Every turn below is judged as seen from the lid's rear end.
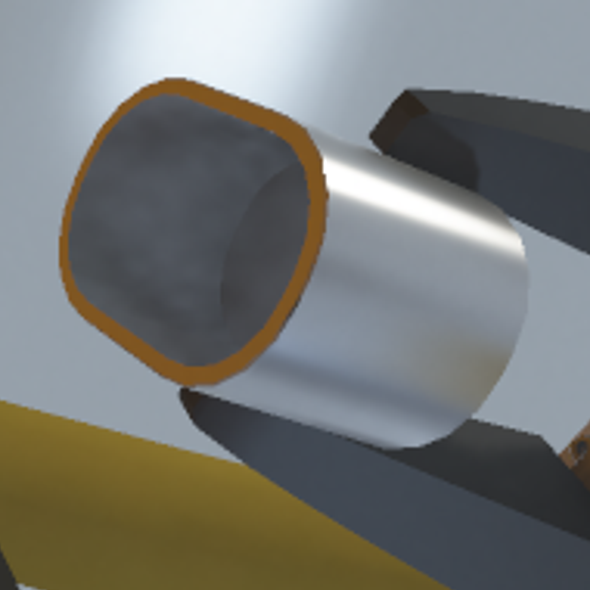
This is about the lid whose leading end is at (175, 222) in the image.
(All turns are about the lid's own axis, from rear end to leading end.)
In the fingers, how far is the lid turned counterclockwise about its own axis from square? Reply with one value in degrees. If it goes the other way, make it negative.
-17
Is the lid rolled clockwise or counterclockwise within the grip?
Clockwise
